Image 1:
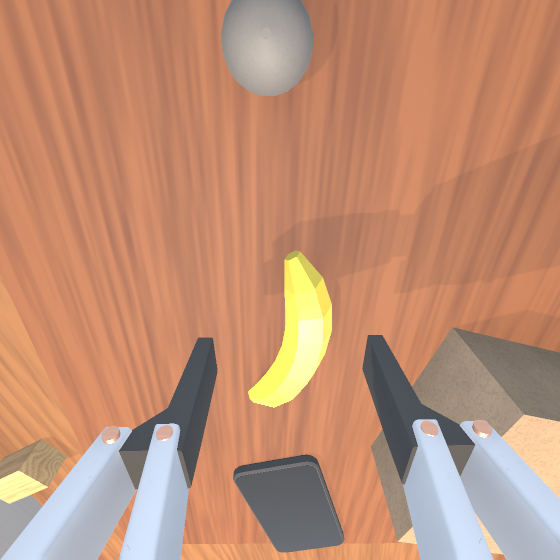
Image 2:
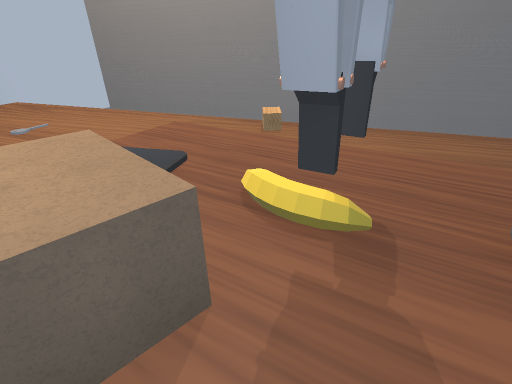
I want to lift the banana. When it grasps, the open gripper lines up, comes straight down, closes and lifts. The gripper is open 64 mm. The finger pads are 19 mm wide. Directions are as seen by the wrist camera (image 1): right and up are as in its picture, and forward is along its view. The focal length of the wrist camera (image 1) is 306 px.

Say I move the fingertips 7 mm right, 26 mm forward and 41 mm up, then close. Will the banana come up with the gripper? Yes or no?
Yes

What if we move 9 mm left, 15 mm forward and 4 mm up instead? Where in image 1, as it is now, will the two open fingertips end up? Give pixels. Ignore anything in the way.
(202, 339) and (337, 337)

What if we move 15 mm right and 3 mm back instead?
(249, 356) and (402, 354)
